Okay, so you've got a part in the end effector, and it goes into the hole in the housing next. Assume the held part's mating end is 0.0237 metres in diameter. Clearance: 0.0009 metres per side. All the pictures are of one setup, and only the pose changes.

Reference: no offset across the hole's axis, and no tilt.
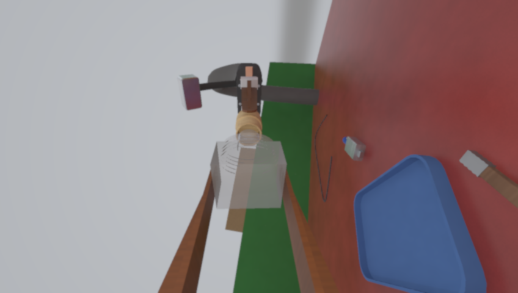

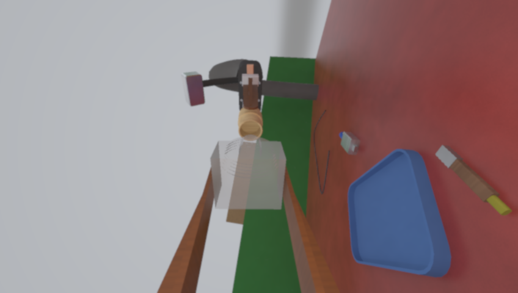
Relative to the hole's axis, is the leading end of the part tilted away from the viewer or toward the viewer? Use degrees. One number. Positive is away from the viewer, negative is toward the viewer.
9

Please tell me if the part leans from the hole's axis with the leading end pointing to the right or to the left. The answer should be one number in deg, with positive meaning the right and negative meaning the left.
2

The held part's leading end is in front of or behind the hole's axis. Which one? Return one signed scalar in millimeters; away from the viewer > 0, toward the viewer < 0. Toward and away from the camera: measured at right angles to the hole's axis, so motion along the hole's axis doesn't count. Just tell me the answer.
2
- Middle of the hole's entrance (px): (250, 131)
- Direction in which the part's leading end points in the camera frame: [-0.02, -0.43, 0.90]
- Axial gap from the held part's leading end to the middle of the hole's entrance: 25 mm

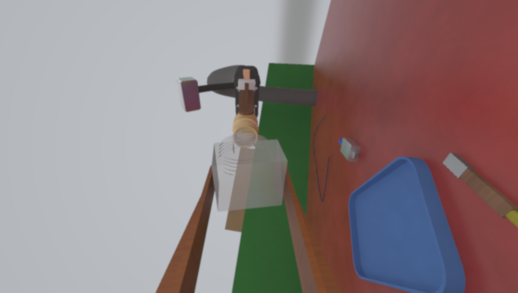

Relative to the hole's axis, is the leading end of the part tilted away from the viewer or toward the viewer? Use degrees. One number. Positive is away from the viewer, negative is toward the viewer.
1

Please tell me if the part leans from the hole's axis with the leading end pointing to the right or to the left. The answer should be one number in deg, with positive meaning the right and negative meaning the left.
-6

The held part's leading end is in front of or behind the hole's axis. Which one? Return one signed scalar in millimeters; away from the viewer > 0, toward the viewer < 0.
-5
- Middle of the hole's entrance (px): (245, 137)
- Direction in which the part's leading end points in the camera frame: [-0.15, -0.52, 0.84]
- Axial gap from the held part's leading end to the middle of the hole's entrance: 11 mm
